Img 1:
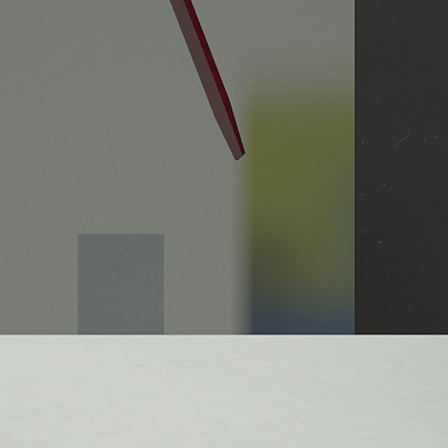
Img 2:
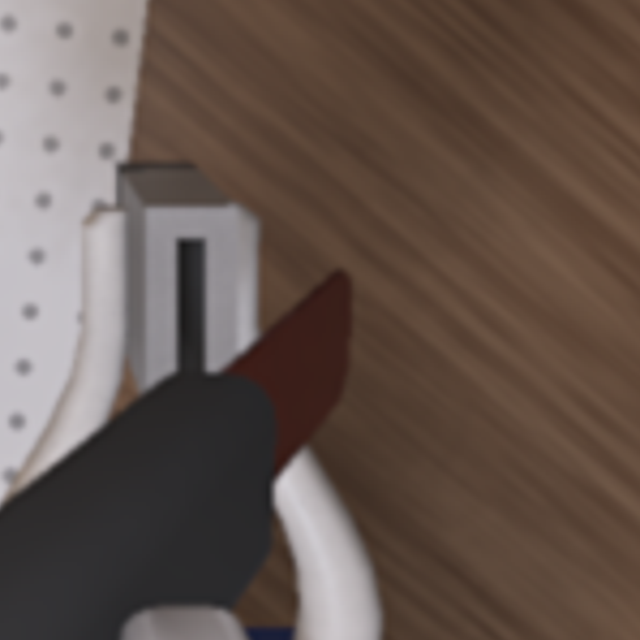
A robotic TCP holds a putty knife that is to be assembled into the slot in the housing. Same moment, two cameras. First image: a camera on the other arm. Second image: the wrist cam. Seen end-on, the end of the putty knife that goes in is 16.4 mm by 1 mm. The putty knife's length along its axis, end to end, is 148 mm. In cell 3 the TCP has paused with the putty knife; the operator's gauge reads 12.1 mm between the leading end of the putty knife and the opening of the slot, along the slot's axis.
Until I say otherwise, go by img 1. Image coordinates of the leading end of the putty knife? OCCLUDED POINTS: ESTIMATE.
x=240, y=157

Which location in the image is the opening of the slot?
x=120, y=234

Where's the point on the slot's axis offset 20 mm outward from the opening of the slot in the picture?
x=120, y=106

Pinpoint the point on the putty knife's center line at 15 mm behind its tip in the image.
x=205, y=67

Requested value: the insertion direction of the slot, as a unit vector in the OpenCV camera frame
[0.00, 1.00, 0.04]

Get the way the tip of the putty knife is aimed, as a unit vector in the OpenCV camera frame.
[0.36, 0.93, 0.02]

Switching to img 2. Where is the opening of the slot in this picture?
x=191, y=310

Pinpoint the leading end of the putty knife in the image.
x=349, y=323

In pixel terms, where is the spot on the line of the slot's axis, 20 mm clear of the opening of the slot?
x=210, y=341

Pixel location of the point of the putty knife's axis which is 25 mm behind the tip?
x=312, y=362

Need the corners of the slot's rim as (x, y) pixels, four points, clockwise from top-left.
x=176, y=238, x=206, y=237, x=206, y=380, x=177, y=381

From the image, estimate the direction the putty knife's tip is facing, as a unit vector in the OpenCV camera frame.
[0.36, -0.16, 0.92]

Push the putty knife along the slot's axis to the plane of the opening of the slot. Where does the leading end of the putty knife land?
x=330, y=305

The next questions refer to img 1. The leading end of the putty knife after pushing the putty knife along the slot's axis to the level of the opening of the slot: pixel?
x=239, y=234

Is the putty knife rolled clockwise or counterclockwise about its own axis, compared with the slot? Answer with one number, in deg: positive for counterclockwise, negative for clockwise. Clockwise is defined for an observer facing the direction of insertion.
-1.4

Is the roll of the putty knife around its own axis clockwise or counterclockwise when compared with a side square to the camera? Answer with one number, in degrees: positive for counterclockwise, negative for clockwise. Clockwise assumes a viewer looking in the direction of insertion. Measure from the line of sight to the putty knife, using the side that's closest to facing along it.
+7.2

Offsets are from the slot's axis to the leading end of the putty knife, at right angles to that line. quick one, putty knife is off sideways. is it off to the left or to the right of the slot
to the right

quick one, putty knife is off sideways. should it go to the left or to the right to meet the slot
to the left

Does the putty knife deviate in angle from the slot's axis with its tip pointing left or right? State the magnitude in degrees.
right, 21.3°

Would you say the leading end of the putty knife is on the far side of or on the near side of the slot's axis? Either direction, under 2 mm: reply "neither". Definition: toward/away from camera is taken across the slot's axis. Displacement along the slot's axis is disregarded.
neither

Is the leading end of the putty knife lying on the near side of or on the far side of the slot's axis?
far side
